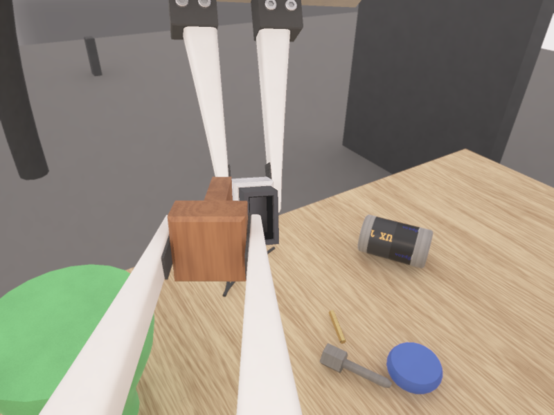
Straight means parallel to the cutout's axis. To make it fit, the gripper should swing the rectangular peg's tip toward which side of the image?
Left
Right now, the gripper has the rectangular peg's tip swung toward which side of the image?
Right
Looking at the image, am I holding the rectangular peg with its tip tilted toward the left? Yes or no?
No
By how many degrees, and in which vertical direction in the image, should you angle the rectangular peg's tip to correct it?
12° down
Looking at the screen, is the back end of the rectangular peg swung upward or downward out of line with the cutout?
downward
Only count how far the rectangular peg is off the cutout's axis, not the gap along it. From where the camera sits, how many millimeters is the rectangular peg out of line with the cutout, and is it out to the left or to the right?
13.3 mm, to the left
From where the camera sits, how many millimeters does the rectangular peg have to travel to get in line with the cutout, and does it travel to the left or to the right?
13.3 mm, to the right
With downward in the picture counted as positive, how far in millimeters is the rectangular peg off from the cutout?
-9.0 mm
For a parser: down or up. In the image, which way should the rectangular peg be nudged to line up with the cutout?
down
